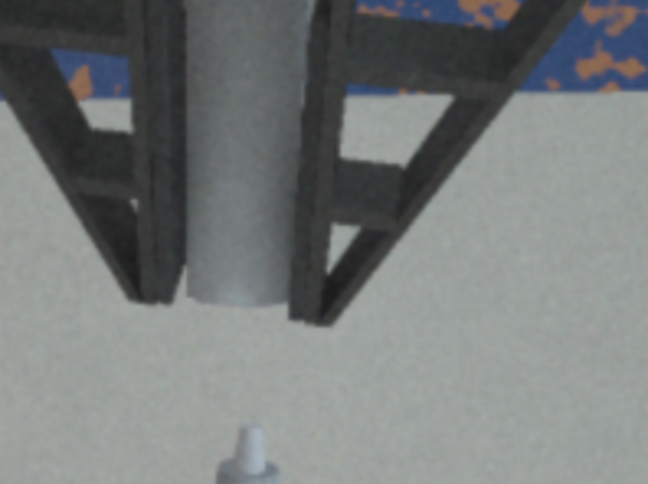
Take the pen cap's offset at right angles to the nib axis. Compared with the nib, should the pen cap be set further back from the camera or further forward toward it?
Further back

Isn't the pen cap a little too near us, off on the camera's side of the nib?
Yes

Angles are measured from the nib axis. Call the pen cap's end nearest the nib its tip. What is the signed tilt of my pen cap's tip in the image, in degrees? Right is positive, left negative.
2°

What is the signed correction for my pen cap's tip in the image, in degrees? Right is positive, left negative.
-2°

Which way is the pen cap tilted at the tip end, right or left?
Right

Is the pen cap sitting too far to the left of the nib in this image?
Yes

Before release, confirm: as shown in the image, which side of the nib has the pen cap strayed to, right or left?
Left
